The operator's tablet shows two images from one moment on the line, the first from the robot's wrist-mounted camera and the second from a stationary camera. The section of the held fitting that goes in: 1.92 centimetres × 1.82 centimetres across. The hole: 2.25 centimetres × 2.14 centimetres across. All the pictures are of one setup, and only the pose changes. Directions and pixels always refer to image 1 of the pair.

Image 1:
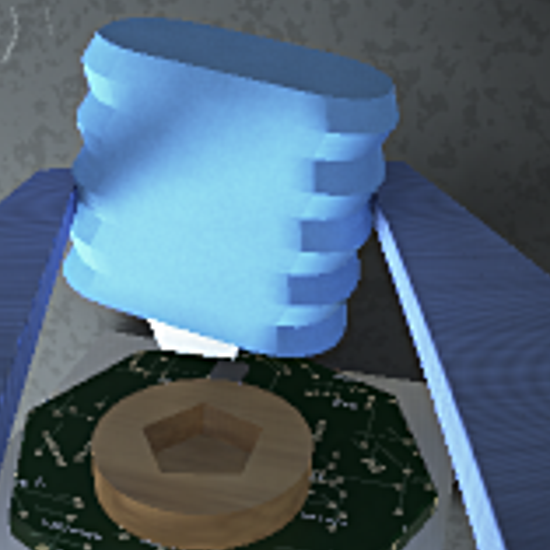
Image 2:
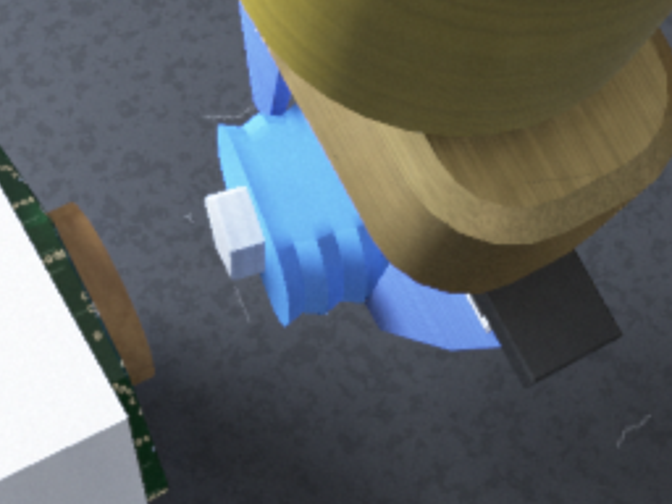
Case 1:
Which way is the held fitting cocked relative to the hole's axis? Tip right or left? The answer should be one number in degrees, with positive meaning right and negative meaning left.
-8.8
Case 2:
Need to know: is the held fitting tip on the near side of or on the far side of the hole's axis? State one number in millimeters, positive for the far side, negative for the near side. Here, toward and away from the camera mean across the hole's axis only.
-2.6
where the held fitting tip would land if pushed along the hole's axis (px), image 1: (199, 448)
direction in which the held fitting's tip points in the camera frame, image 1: [-0.14, 0.90, 0.42]

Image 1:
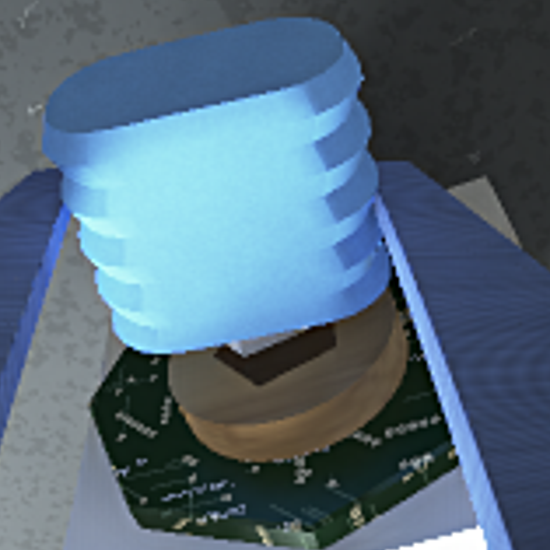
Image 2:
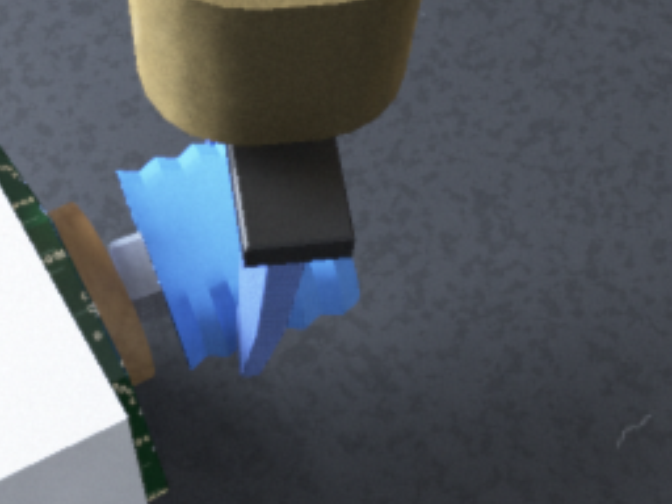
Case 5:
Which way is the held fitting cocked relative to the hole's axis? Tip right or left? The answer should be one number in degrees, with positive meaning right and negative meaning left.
-7.2
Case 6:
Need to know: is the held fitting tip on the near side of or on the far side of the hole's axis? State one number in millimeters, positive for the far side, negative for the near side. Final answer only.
3.4
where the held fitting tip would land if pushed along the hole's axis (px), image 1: (264, 329)
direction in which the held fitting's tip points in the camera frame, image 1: [0.25, 0.81, 0.54]

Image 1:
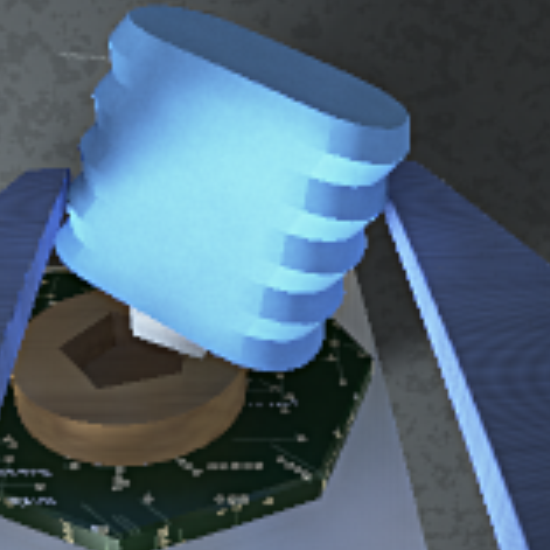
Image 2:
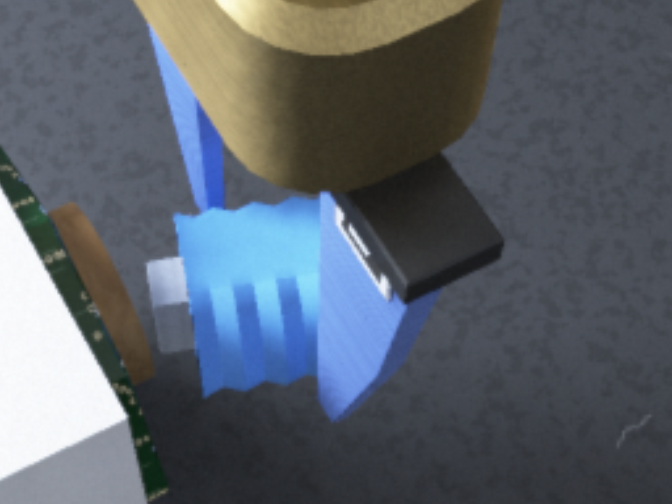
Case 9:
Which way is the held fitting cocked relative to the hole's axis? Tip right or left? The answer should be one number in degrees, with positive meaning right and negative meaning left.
-18.9
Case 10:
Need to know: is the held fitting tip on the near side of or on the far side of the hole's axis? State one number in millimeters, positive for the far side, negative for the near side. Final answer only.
-1.5
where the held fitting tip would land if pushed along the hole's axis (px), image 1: (177, 349)
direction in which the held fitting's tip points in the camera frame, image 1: [-0.29, 0.85, 0.43]

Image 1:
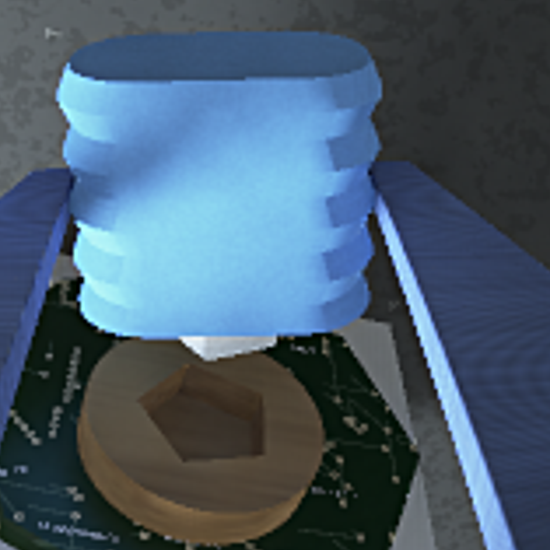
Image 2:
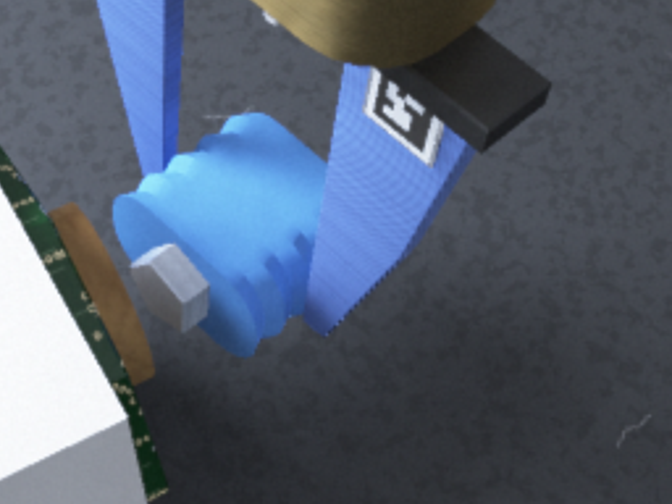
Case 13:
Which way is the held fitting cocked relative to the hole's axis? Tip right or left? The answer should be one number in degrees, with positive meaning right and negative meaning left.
17.0
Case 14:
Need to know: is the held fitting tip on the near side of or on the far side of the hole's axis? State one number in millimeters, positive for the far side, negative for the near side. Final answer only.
10.1
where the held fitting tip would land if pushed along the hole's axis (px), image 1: (209, 369)
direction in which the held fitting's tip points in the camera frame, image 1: [0.04, 0.90, 0.44]

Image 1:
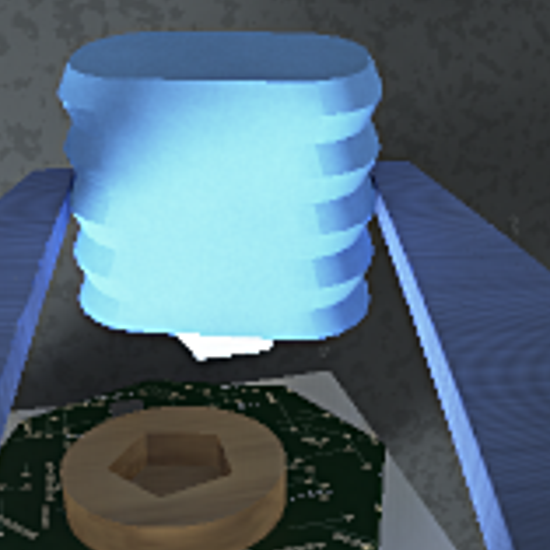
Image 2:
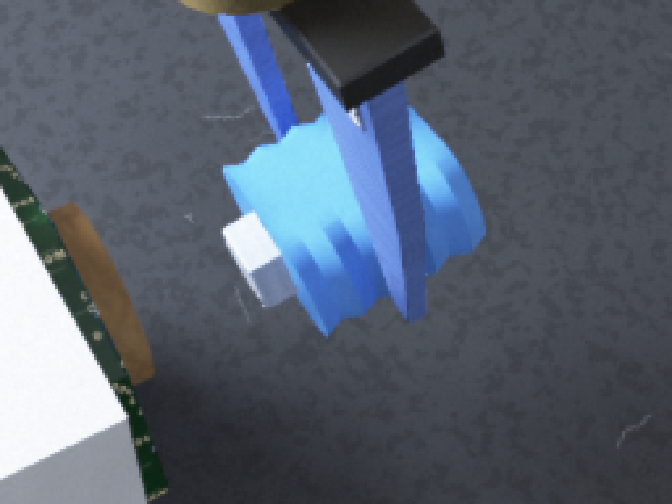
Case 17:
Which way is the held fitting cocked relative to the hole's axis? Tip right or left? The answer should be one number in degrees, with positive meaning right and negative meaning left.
-1.3
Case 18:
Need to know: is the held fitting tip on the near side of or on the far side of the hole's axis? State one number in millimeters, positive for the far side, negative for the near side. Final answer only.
-1.4
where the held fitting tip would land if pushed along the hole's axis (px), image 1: (231, 460)
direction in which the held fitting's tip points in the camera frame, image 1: [0.04, 0.90, 0.44]
